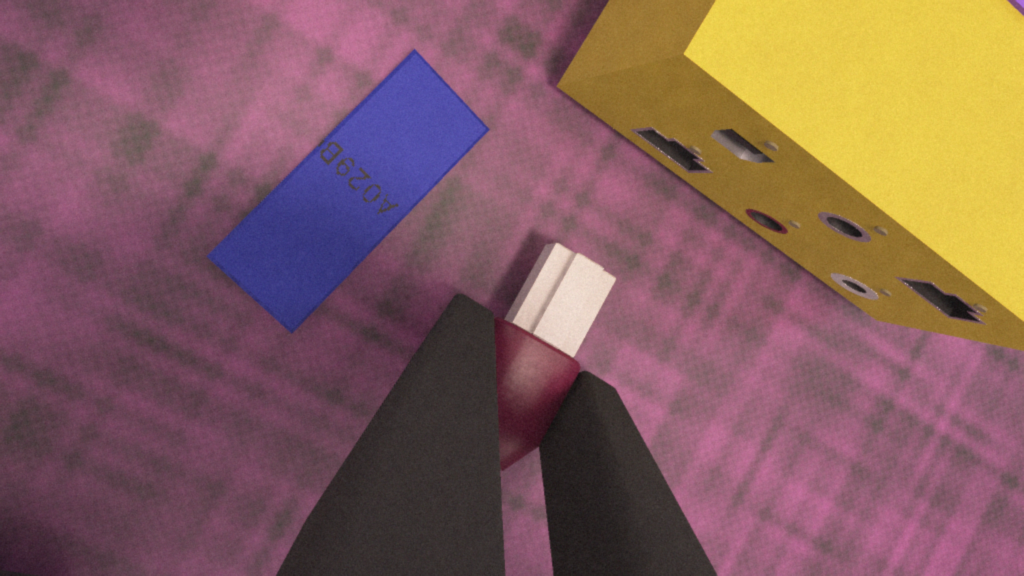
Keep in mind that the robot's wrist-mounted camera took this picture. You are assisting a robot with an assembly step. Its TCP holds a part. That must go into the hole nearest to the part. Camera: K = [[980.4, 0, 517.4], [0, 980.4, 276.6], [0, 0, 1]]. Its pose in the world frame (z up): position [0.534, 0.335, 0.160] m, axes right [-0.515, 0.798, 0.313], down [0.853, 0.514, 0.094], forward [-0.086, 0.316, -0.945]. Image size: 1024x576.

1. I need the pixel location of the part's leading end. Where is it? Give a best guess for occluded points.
[581, 260]

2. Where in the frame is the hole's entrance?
[671, 150]

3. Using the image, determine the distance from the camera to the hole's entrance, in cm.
16.4 cm

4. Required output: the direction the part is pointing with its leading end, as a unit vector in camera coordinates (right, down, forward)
[0.48, -0.87, 0.11]

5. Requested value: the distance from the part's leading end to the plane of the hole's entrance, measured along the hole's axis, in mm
22.8

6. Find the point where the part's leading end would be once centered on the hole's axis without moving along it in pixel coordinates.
[600, 269]

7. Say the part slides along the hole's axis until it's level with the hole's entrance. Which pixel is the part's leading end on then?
[650, 144]

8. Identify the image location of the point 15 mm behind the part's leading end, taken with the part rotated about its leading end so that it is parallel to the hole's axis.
[534, 338]

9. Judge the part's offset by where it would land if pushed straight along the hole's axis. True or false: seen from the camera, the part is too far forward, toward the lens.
False

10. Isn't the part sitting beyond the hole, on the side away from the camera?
Yes

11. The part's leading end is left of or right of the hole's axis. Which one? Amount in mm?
3.4 mm left

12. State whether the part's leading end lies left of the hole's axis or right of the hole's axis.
left

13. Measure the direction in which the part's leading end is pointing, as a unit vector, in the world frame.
[-1.00, -0.03, -0.04]

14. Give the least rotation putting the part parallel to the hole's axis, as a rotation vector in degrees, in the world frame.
[0, 2, -1]

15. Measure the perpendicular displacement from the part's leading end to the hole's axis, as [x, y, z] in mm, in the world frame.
[0.0, 2.2, 3.8]

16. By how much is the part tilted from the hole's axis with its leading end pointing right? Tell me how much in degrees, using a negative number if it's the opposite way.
-2.2

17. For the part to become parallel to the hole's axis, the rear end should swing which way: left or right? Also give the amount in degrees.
2.2 deg left

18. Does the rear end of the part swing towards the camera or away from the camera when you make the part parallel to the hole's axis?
away

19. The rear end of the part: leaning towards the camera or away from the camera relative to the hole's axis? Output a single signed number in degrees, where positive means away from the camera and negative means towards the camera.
-1.5

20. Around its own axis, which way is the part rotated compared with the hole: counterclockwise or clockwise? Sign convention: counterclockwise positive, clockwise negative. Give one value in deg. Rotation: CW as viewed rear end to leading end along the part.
7.3
